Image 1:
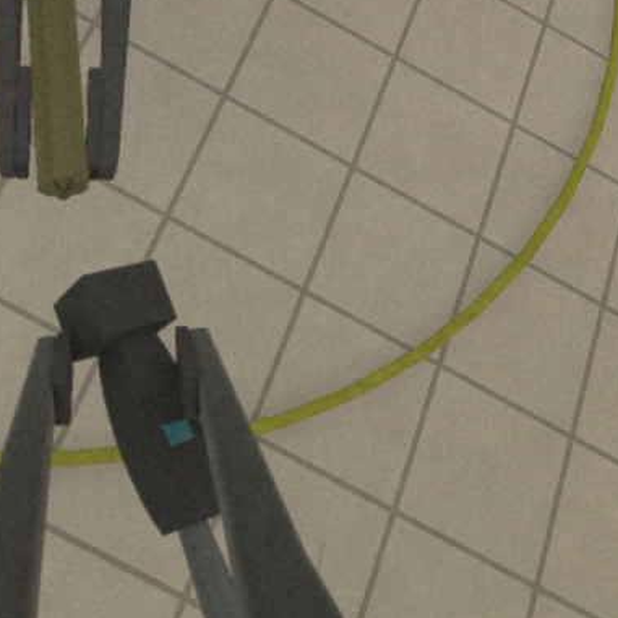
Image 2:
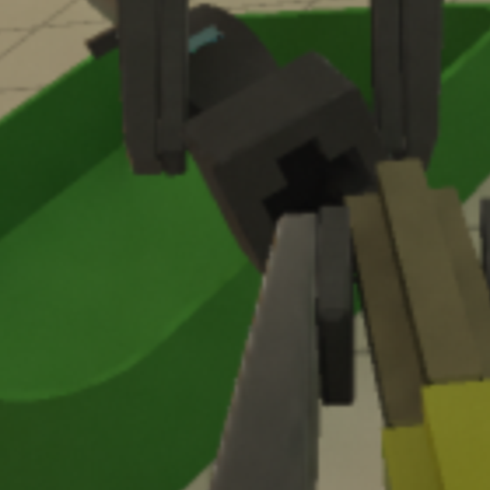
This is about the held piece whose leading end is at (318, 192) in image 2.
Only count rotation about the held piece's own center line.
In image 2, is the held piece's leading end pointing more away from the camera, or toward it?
Toward
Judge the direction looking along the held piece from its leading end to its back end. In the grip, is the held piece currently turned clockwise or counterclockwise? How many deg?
Counterclockwise, 25°
